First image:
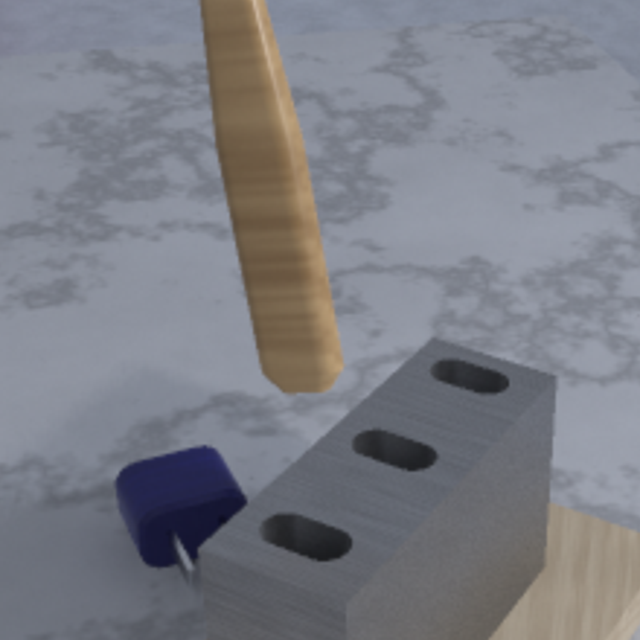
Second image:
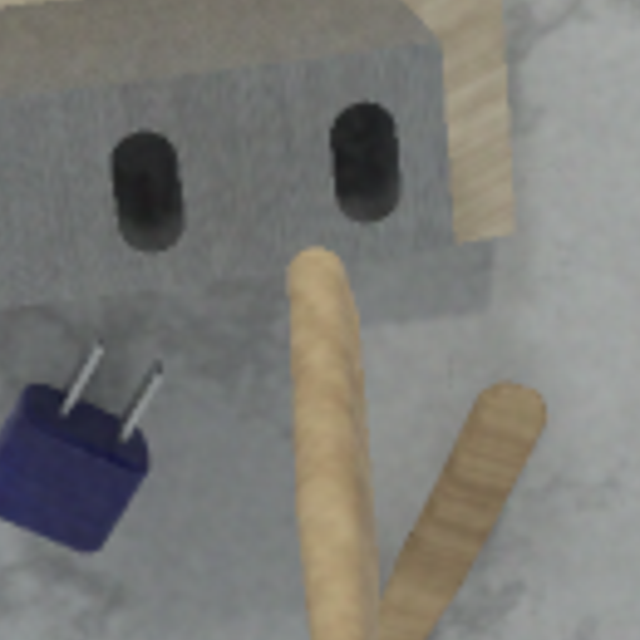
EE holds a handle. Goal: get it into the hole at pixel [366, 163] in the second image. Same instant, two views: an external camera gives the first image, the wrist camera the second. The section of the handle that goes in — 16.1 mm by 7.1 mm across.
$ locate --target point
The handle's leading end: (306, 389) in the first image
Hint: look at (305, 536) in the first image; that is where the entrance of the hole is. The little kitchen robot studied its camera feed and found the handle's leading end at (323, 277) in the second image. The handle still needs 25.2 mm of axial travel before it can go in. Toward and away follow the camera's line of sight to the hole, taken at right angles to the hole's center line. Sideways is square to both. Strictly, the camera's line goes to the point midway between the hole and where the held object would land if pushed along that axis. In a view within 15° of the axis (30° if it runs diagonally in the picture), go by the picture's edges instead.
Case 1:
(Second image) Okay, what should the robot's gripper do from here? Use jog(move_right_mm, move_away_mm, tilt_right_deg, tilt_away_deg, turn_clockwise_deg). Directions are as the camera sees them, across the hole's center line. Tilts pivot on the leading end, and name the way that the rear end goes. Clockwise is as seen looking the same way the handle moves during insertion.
jog(12.3, -1.8, 13, -12, 10)

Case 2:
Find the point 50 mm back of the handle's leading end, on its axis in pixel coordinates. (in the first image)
(255, 121)

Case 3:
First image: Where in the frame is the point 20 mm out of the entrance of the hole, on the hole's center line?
(300, 451)

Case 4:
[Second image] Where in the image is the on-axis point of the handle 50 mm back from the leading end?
(339, 561)

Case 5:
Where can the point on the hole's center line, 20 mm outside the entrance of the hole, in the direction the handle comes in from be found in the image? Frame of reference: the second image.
(393, 210)

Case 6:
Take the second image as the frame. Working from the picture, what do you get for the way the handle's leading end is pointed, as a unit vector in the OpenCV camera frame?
[-0.03, -0.48, 0.87]

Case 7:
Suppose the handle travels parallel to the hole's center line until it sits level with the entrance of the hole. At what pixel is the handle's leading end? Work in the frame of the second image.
(295, 211)

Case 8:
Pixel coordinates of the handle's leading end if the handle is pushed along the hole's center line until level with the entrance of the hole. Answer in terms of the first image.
(312, 495)
